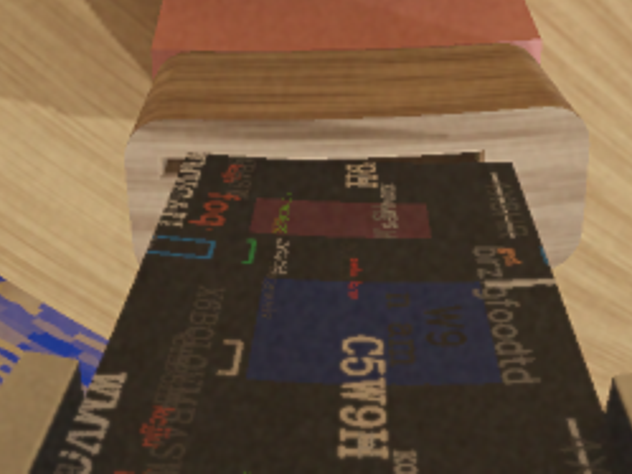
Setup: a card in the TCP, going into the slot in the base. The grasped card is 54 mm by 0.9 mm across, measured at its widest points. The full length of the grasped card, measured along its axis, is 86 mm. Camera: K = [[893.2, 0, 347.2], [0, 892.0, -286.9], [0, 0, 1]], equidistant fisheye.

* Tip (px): (349, 163)
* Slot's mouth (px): (322, 168)
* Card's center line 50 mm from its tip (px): (346, 347)
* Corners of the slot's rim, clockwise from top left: (161, 159), (481, 152), (480, 168), (162, 175)
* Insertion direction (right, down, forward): [-0.05, 0.04, 1.00]
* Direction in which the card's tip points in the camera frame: [0.01, 0.03, 1.00]
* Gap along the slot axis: 7.9 mm
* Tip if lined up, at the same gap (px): (323, 189)
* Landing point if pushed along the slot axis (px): (347, 143)
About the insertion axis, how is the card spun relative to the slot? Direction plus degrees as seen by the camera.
CW 2°
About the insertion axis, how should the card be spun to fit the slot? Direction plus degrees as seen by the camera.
CCW 2°
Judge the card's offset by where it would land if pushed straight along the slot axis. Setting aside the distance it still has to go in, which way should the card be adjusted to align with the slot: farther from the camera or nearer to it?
Farther
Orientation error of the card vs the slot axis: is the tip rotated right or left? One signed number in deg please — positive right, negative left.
4
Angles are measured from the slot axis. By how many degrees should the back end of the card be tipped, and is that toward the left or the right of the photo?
4°, toward the right.
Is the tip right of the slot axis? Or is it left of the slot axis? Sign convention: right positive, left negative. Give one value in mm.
4.8
